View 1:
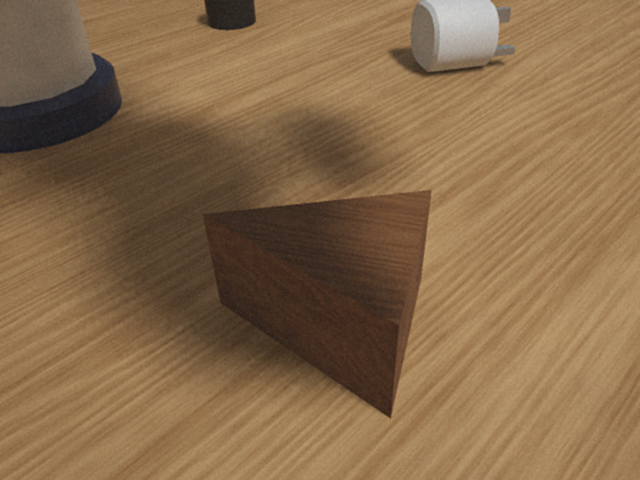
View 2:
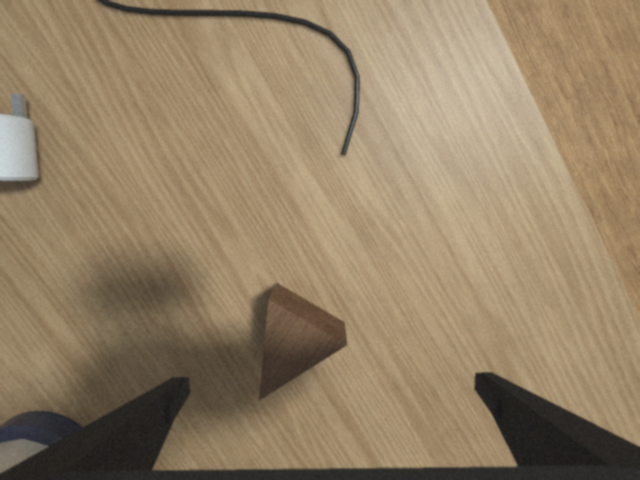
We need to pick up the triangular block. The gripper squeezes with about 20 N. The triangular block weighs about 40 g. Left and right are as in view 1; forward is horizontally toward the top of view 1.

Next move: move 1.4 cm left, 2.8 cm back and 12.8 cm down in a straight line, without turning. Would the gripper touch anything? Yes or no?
Yes
